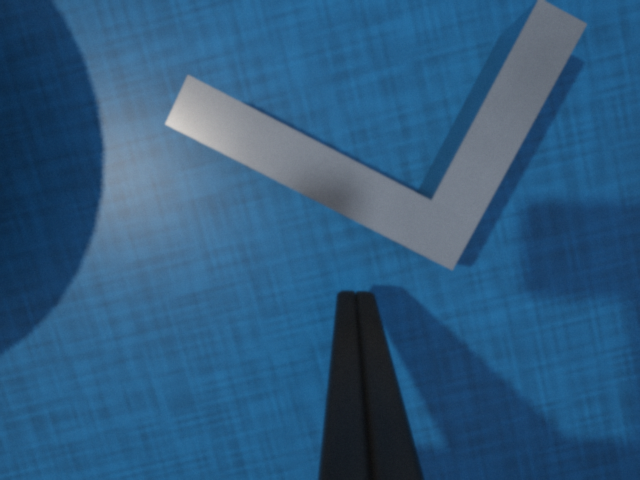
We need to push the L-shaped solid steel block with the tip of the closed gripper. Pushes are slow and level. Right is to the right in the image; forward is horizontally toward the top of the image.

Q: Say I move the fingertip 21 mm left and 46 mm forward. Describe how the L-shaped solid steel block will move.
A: It slides, and turns clockwise by about 15° (seen from above).
